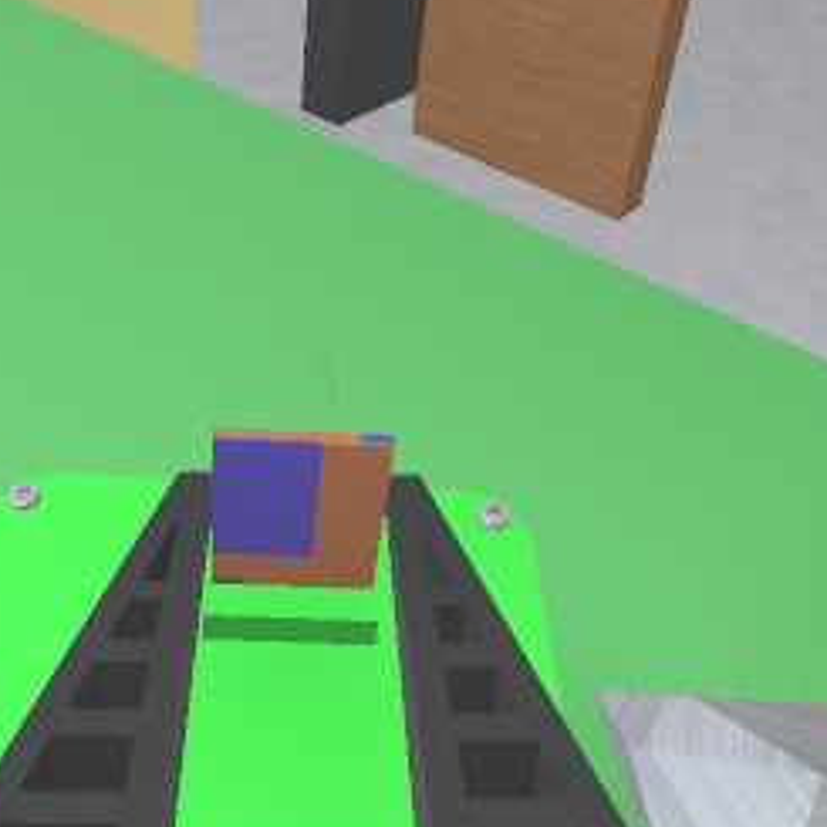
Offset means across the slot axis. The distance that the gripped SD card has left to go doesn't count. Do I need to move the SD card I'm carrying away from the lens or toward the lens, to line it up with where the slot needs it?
I need to move it toward the lens.
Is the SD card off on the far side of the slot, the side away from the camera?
Yes
